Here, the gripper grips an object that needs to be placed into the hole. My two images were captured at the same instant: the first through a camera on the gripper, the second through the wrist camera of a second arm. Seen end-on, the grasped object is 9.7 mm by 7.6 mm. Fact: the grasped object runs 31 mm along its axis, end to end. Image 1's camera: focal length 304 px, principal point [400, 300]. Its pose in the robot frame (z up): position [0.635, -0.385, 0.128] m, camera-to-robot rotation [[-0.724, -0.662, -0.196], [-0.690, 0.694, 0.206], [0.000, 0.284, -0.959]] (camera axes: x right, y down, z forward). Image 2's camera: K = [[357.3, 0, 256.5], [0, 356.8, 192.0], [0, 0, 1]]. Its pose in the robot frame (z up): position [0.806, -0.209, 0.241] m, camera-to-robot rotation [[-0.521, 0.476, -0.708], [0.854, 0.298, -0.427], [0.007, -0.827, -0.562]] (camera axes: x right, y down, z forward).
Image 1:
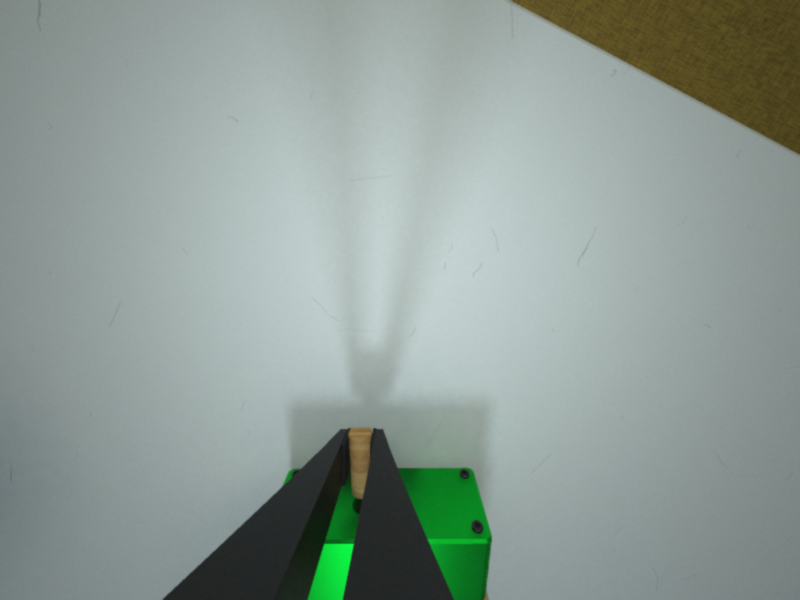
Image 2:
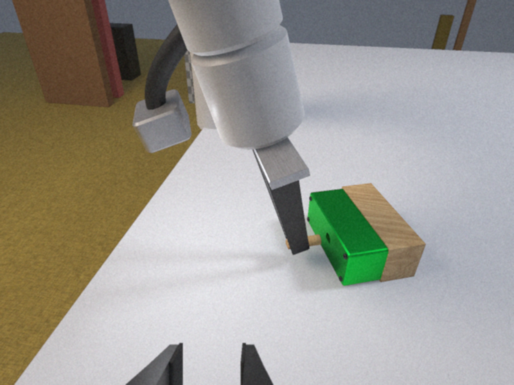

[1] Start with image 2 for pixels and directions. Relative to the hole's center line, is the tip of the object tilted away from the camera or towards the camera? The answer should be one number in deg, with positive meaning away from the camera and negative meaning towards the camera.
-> 0
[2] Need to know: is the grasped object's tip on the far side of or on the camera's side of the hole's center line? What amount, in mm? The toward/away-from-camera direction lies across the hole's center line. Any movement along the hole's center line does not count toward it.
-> 0 mm
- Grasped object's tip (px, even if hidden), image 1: [362, 489]
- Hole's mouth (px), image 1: [363, 504]
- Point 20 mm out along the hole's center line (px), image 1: [362, 468]
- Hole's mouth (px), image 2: [328, 238]
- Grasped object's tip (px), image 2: [319, 239]
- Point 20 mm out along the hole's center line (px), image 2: [307, 241]
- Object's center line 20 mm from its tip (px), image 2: [298, 242]
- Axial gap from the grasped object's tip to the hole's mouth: 8 mm
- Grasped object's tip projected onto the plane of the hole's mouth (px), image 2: [328, 238]
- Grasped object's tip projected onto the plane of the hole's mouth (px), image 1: [363, 503]
